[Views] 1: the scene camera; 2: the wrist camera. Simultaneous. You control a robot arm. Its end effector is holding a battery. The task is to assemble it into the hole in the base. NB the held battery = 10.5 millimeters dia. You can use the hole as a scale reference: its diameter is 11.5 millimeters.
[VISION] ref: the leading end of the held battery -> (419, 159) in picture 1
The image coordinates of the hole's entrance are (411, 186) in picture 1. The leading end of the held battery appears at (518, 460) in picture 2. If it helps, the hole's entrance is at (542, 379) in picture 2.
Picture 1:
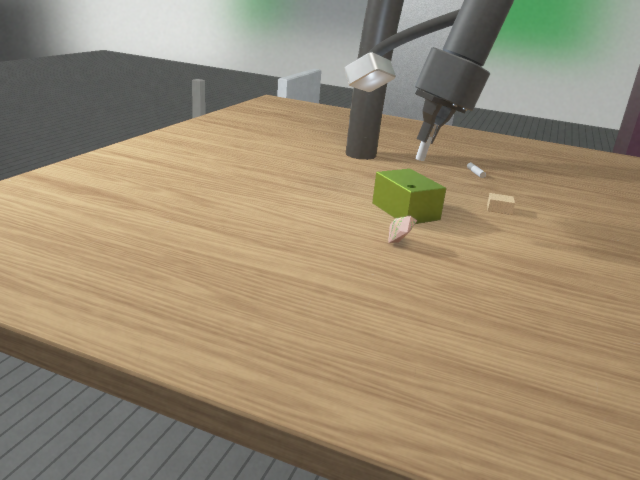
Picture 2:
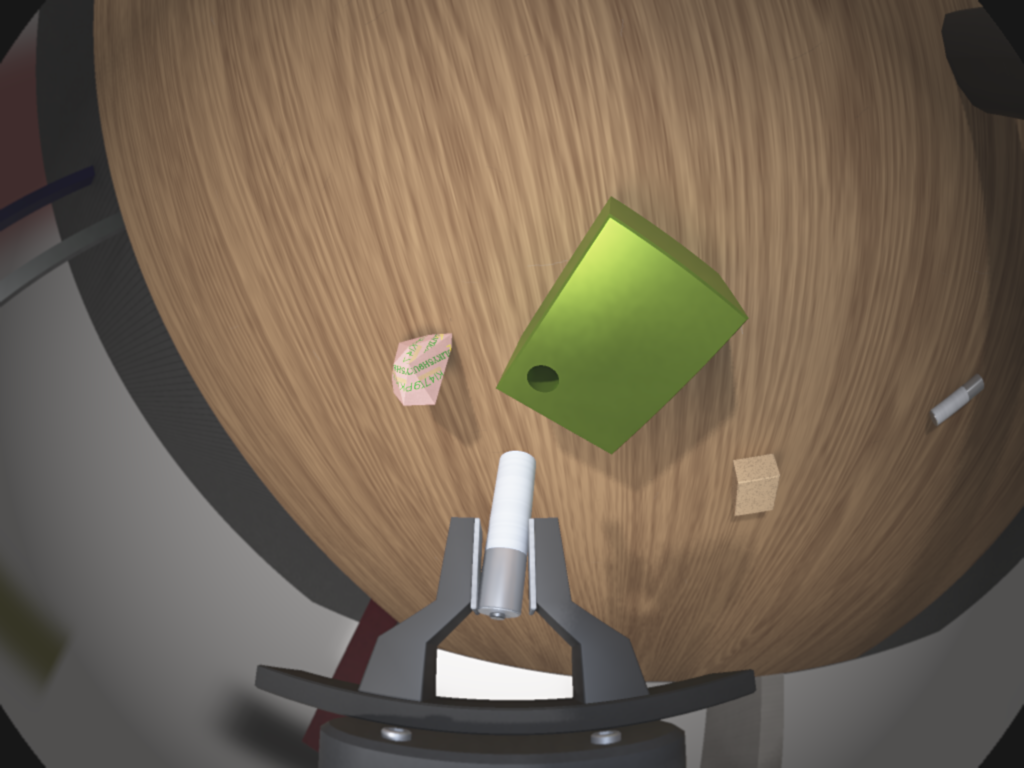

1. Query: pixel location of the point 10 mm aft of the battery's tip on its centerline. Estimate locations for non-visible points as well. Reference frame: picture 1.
(422, 151)
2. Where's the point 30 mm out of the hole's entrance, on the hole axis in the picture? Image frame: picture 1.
(415, 162)
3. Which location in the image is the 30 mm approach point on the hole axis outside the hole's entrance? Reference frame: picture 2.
(523, 438)
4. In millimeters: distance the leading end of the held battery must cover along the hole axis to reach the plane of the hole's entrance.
34.3 mm
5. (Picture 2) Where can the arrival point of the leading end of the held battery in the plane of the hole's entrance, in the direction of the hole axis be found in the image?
(541, 390)
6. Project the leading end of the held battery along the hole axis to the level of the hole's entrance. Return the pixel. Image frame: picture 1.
(415, 187)
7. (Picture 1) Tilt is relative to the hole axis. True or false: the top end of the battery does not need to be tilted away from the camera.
True
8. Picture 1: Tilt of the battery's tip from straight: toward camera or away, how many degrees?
Toward, 5°
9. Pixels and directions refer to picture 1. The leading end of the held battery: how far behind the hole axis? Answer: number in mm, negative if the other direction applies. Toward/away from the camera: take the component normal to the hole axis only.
-2.3
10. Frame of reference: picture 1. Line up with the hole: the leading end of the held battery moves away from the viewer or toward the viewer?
Away
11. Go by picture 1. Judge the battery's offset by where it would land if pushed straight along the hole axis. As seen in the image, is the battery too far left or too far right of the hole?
Too far right
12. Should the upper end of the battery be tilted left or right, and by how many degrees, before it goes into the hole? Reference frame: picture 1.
Left, 9 degrees
